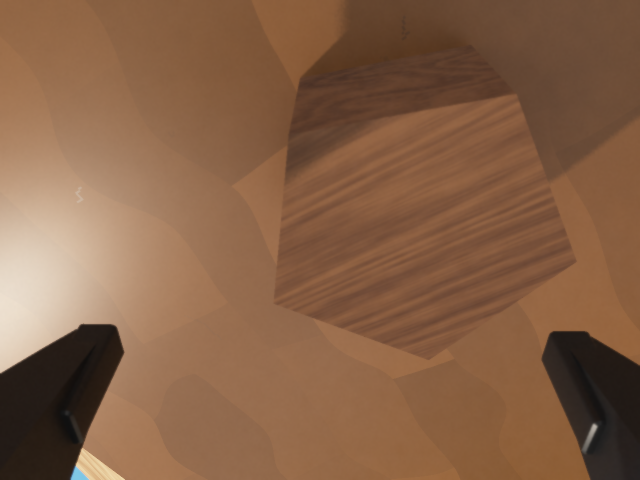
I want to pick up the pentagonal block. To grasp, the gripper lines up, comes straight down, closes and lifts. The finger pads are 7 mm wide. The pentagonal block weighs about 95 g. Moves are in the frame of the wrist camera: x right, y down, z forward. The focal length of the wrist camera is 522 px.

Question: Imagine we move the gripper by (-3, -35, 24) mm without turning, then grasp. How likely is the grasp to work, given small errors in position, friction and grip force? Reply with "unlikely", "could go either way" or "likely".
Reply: unlikely

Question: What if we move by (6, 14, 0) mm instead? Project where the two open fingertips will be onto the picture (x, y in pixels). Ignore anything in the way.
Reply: (147, 398) and (570, 406)

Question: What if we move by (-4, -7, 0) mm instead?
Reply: (103, 308) and (525, 314)

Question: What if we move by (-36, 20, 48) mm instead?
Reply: (66, 372) and (365, 377)

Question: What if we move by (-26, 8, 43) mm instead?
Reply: (90, 337) and (398, 342)
